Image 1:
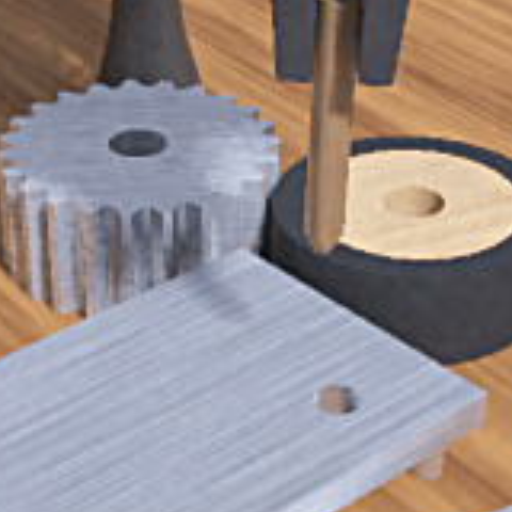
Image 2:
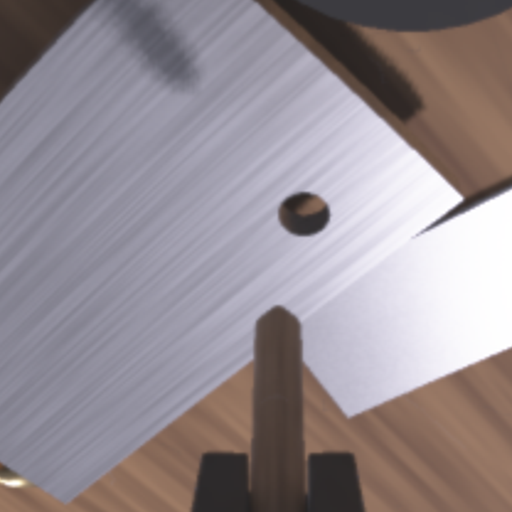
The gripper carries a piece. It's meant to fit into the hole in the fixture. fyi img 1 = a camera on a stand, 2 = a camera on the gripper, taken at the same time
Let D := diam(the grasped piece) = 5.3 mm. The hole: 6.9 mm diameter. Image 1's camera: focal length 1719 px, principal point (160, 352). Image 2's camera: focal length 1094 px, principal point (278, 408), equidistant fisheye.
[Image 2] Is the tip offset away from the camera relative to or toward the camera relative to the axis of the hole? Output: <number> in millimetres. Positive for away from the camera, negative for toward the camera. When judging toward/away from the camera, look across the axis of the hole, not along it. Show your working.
Image 2: tip at (278, 310), hole at (304, 214)
Image 1: tip at (322, 250), hole at (337, 399)
Let g be the gap along the axis, d the offset away from image 2's camera, and s the offset to the right in image 2
s ≈ -2.9 mm
In image 2 it looks 10.9 mm out along the axis: 0.53 g + 0.85 d + 0.02 s = 10.9
In image 1 it looks 19.6 mm out along the axis: 0.8 g - 0.59 d = 19.6
Solving: g = 23.3 mm, d = -1.6 mm
Final answer: -1.6

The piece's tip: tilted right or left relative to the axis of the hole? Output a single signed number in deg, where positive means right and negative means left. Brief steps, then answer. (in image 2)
Tip at (278, 310)
20 mm back along its center line: (278, 436)
If it were straight, that would be at (273, 431)
The difference has a component of 4.7 px right
At about 10.0 px/mm, that's 4.7 / 10.0 = 0.5 mm
Its tail end leans asin(0.5 / 20) = 1° that way, so its tip points left
Final answer: -1

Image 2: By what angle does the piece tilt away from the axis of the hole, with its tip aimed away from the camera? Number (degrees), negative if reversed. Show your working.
If it were straight, the piece would be seen about 37° from end-on
It's seen about 39° from end-on
Its tail end leans 39 - 37 = 2° away from the camera, so its tip points toward the camera
Final answer: -2
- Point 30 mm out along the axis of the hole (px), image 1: (346, 212)
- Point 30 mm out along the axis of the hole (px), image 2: (303, 360)
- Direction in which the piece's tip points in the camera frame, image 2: [0.00, -0.70, 0.72]
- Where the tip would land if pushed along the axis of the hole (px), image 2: (282, 204)
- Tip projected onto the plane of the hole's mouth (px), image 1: (317, 392)
